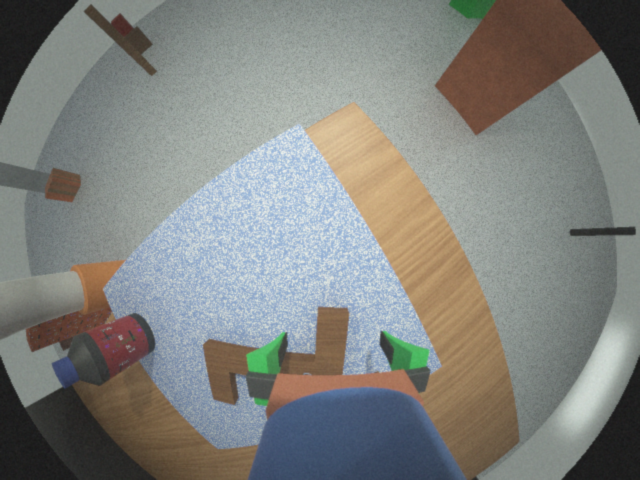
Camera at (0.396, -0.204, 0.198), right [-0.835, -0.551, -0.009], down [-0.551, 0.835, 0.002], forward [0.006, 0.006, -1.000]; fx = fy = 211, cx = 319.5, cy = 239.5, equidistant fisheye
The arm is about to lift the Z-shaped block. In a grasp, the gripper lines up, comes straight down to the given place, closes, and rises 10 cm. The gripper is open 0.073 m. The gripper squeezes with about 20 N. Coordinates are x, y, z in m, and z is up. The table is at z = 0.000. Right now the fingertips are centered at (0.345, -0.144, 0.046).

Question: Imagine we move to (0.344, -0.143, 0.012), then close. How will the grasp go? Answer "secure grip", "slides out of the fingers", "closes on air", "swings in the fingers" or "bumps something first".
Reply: secure grip
